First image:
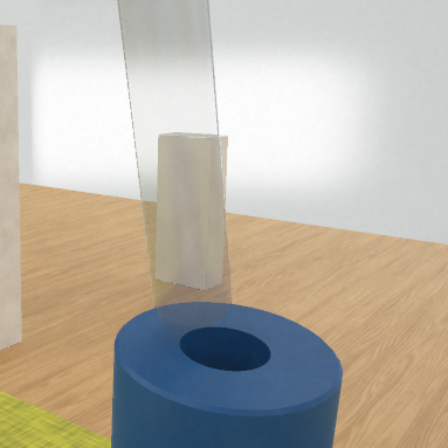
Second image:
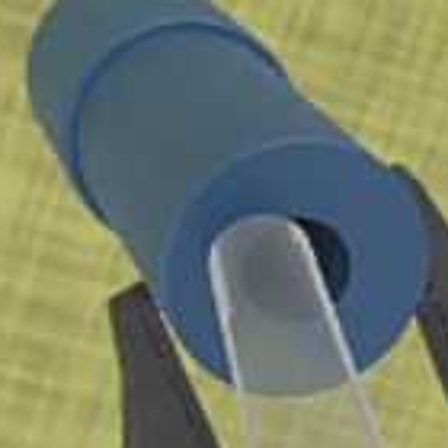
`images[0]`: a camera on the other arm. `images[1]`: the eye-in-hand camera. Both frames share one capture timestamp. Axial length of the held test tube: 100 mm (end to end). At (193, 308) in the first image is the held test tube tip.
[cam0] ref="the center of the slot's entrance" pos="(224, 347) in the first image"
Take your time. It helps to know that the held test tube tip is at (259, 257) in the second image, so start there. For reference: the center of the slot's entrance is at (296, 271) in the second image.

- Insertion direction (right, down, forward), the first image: [0.00, 0.96, 0.29]
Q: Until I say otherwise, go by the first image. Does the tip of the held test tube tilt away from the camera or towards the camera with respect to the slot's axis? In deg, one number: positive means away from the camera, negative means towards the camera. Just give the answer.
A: 4
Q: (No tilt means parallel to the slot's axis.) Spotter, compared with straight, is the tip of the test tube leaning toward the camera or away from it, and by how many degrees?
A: Away from the camera, 4°
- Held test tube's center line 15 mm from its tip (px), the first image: (180, 177)
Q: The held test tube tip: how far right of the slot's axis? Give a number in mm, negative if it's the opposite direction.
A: -4
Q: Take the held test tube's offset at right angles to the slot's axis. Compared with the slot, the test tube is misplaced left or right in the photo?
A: Left
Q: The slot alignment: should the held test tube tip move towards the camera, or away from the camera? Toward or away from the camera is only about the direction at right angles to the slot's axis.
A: Towards
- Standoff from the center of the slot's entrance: 3 mm
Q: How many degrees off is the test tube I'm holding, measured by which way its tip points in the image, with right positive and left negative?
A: 8°
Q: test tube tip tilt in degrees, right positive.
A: 8
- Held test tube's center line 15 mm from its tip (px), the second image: (282, 337)
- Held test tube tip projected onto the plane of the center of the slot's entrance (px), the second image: (251, 247)
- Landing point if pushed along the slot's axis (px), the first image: (191, 331)
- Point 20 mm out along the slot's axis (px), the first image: (240, 161)
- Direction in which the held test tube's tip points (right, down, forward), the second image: [0.00, -0.36, 0.93]
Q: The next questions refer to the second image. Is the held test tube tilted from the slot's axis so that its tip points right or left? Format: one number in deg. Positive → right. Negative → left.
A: 8
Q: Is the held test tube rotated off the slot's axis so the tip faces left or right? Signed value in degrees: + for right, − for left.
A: 8
